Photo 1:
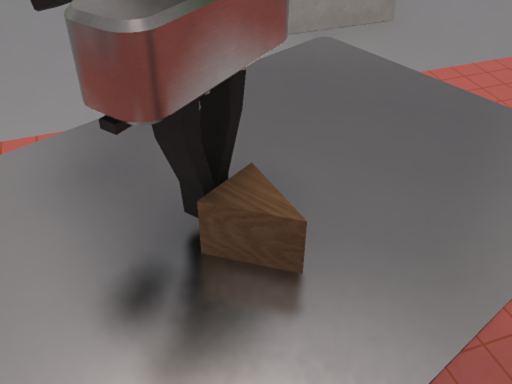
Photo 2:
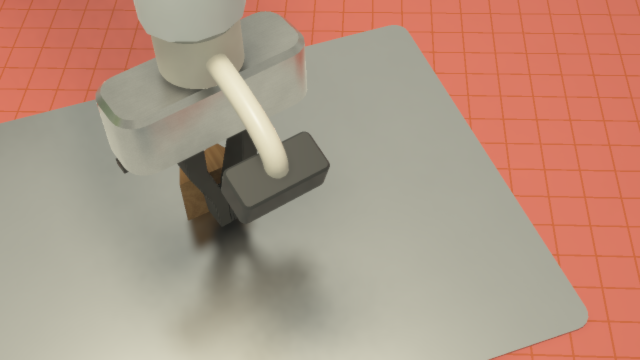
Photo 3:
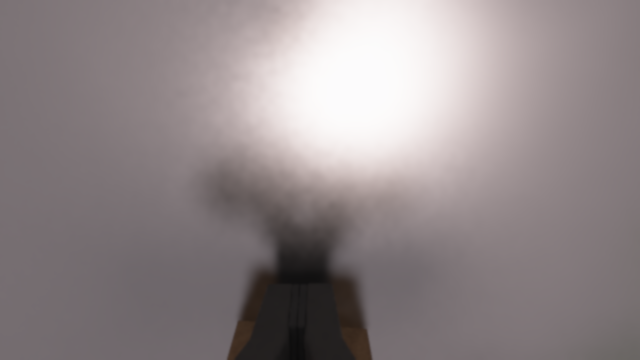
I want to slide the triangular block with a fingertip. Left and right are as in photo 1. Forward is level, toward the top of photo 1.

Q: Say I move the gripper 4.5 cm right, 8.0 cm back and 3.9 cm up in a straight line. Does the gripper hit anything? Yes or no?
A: Yes
